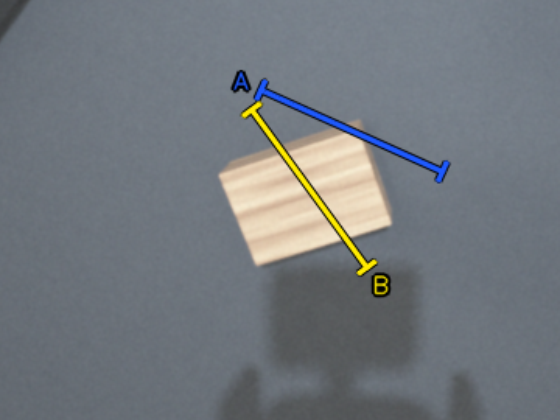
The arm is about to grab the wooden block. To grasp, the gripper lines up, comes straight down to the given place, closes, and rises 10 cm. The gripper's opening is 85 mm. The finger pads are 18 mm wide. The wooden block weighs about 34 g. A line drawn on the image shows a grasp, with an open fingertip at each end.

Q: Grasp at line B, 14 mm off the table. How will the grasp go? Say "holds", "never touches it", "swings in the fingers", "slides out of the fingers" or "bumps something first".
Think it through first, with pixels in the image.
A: Open fingertips: [251, 109] and [366, 267]
Way in: clear.
The fingers overlap it by 8 mm from their tips.
Width at the pads: 48 mm
Once gripped, the pads press on it about 15° from head-on.
Weight: about 34 g
Center of mass: [308, 191], 2 mm horizontally from the middle of where it's gripped
The pads can hold that.
Answer: holds
